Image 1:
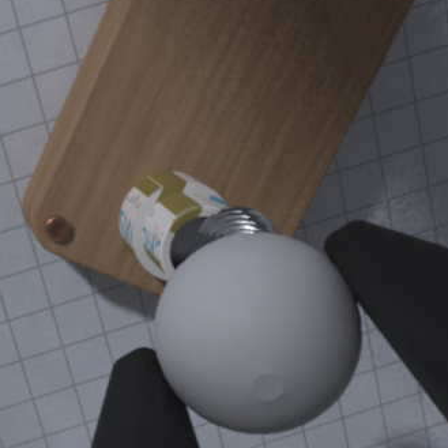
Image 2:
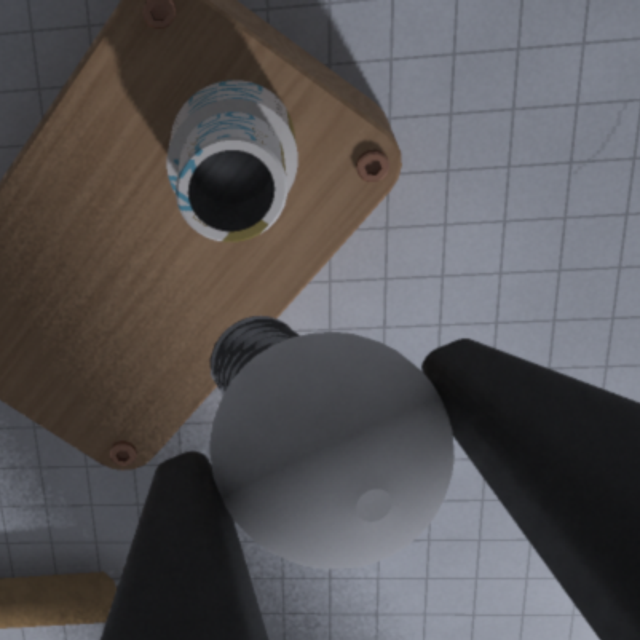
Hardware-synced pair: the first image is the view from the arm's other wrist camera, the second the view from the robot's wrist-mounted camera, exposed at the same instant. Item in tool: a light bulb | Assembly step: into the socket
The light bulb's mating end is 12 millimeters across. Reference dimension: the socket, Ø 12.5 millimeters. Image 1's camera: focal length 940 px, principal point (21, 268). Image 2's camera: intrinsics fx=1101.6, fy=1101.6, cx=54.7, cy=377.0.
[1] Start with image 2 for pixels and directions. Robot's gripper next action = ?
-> Tilt the light bulb's rear end 16° left and 6° away from the camera, pivoting on its leading end. Shift the light bulb 3 mm left and 11 mm toward the camera. Then slide it straight in.
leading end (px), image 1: (235, 241)
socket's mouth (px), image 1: (203, 249)
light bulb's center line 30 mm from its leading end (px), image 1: (258, 347)
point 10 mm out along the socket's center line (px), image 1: (221, 265)
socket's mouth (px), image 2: (231, 191)
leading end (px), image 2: (254, 358)
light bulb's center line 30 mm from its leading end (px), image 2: (341, 464)
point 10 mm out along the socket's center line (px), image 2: (230, 216)
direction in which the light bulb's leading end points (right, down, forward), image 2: [-0.12, -0.37, 0.92]
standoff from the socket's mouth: 31 mm
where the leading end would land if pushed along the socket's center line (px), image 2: (252, 260)
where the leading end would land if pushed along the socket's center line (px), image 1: (175, 197)
